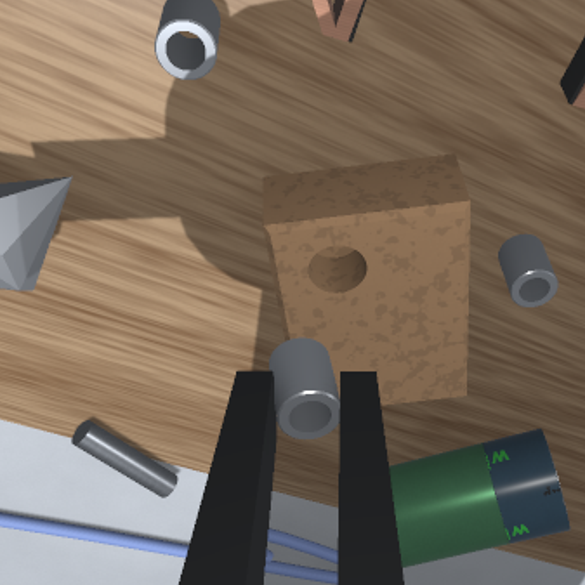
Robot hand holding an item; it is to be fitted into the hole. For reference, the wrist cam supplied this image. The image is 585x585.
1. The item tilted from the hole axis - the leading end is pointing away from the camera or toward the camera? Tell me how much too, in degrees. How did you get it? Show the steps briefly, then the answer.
If it were straight, the item would be seen about 44° from end-on
It's seen about 39° from end-on
Its back end leans 44 - 39 = 5° toward the camera, so its leading end points away from the camera
Final answer: 5° away
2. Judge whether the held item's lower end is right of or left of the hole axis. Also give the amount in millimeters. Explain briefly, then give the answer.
Leading end at [299, 362], hole at [337, 269]
Gap along the axis ≈ 35.9 mm
Pushed straight in, it lands at [295, 252]
Its miss has a component of 41.1 px left
Scale that way ≈ 4.38 px/mm
Offset = 41.1 / 4.38 = 9.4 mm
Final answer: 9.4 mm left
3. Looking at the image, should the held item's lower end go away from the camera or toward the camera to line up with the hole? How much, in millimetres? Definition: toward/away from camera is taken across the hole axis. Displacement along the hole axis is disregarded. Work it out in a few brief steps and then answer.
Leading end at [299, 362], hole at [337, 269]
Gap along the axis ≈ 35.9 mm
Pushed straight in, it lands at [295, 252]
Its miss has a component of 19.8 px toward the camera
Scale that way ≈ 3.55 px/mm
Offset = 19.8 / 3.55 = 5.6 mm
Final answer: 5.6 mm away
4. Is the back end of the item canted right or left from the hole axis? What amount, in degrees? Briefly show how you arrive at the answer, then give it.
Leading end at [299, 362]
10 mm back along its center line: [306, 396]
If it were straight, that would be at [300, 399]
The difference has a component of 5.5 px right
At about 5.4 px/mm, that's 5.5 / 5.4 = 1.0 mm
Its back end leans asin(1.0 / 10) = 6° that way, so its leading end points left
Final answer: 6° right
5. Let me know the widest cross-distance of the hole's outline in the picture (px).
59
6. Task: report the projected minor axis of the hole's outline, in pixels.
47
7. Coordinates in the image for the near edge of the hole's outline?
[336, 245]
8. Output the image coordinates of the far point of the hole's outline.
[338, 292]
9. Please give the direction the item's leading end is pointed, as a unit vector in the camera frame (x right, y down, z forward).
[-0.15, -0.64, 0.76]
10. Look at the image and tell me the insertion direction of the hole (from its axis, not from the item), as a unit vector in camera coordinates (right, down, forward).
[-0.06, -0.70, 0.71]
